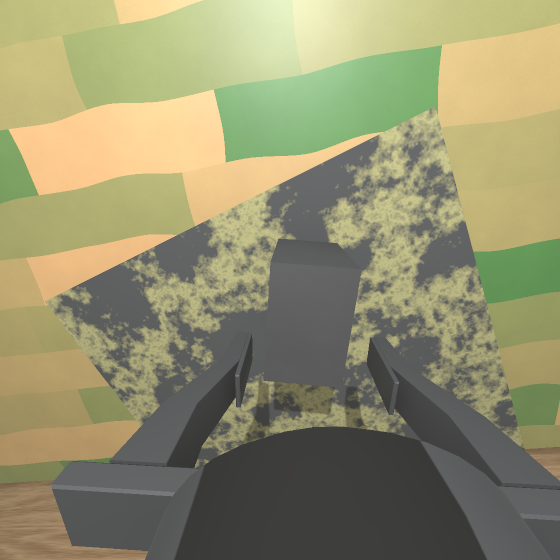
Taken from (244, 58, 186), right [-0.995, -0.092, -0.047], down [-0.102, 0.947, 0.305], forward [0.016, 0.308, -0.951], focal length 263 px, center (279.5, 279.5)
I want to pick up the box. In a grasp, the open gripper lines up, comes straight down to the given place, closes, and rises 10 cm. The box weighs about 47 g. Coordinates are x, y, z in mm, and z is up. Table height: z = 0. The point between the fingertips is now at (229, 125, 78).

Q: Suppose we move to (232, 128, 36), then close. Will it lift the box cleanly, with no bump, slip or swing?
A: Yes

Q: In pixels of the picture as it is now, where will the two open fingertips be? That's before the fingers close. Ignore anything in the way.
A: (256, 312) and (343, 315)
